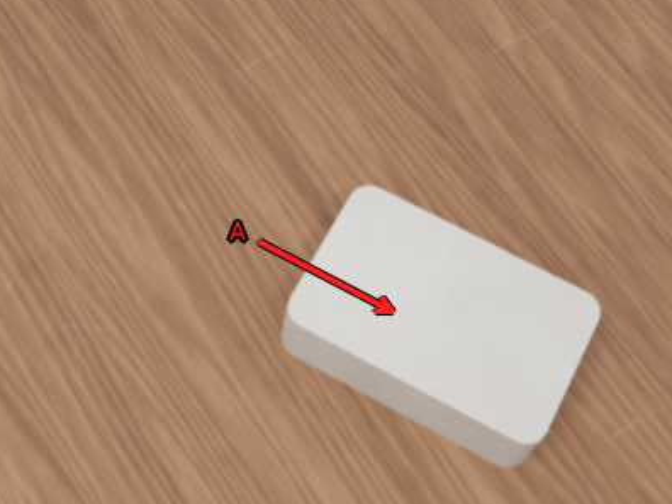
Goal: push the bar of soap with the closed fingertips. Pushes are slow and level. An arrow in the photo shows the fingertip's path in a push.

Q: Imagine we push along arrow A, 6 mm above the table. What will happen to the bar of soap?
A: It slides along with almost no turn.
